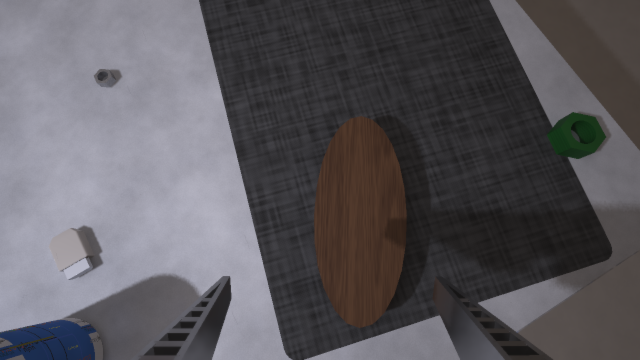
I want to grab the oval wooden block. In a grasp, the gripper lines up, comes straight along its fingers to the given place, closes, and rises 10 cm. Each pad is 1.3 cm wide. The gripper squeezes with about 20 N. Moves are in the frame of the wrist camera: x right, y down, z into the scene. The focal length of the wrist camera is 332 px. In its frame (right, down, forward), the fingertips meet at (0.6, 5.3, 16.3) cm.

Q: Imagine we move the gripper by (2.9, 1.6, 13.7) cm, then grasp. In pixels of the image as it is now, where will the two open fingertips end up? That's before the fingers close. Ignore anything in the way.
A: (303, 256) and (414, 256)

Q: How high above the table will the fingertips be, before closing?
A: 0.9 cm

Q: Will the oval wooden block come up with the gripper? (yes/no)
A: yes

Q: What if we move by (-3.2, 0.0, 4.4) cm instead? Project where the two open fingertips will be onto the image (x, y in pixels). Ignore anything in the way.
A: (197, 264) and (358, 265)

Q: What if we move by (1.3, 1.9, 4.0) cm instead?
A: (269, 298) and (432, 298)
